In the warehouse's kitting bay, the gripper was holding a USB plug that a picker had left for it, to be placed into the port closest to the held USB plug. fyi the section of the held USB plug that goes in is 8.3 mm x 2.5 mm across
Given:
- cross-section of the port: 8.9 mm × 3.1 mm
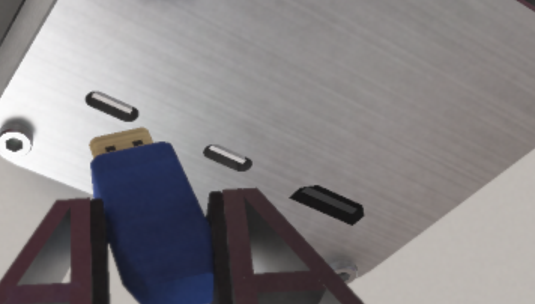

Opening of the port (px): (112, 106)
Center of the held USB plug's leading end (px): (118, 138)
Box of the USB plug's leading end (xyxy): [88, 126, 148, 150]
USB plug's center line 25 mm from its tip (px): (170, 269)
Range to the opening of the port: 12.3 cm
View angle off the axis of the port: 39°
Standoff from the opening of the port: 13.5 mm
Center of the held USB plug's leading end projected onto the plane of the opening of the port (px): (116, 75)
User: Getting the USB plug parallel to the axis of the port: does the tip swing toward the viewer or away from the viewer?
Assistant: Toward
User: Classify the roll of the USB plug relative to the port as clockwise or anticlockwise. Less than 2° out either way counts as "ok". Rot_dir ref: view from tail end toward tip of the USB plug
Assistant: Anticlockwise
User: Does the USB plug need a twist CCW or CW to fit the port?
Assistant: It needs a 34° twist CW.
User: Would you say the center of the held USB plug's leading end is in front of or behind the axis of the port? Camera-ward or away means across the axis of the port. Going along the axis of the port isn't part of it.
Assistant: In front
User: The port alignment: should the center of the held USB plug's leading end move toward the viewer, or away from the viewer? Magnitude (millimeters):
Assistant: Away, 5.6 mm
